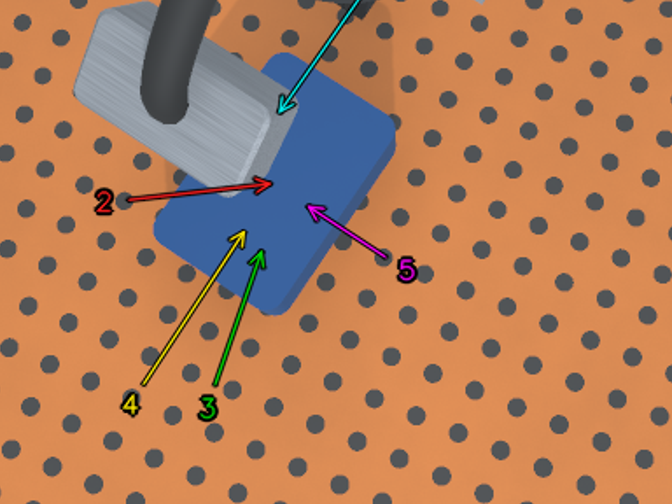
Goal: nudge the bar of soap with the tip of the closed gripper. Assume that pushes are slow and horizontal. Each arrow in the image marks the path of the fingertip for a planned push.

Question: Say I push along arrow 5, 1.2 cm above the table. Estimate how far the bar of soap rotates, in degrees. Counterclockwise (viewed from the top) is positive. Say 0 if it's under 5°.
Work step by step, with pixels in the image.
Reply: The push goes from (385, 256) to (308, 206).
In the image, it goes mostly left.
The center of mass is at (279, 185).
The push's line passes through the center of mass.
Pushing left, through the center of mass, slides it with almost no turn.
Answer: 0
